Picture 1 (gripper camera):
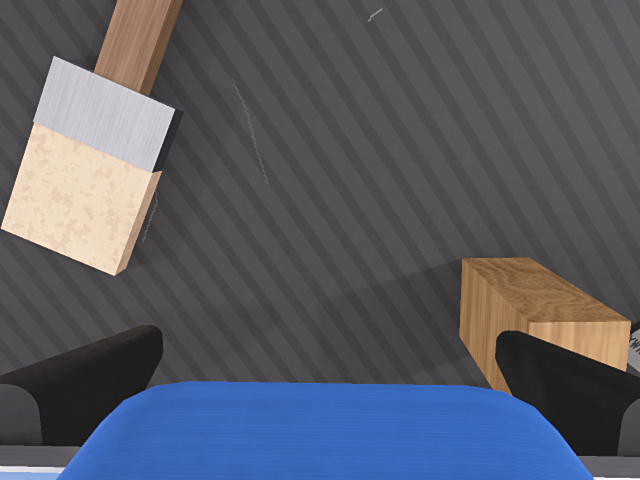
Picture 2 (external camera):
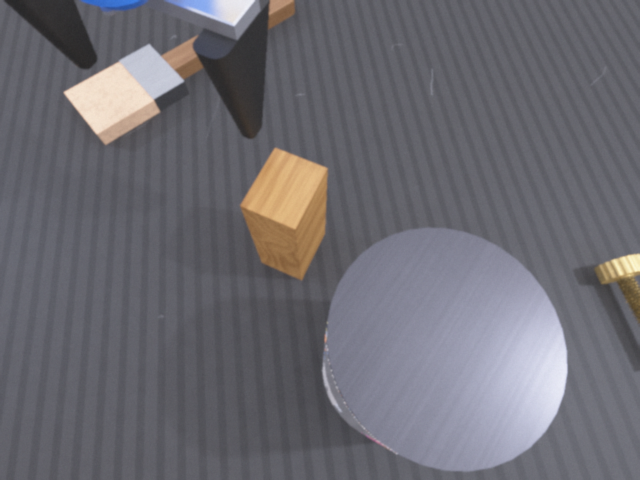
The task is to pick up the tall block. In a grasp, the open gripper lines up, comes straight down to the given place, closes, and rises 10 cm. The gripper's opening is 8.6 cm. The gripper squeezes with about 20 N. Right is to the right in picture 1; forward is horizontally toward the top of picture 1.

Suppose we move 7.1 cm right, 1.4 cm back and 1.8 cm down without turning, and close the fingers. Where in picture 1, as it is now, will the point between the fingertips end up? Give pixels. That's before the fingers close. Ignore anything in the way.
(569, 369)

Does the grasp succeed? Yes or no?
Yes

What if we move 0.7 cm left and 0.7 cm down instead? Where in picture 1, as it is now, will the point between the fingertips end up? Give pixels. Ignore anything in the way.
(302, 335)

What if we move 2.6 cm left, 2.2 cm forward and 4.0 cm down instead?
(250, 232)

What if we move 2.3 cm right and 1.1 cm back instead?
(415, 385)
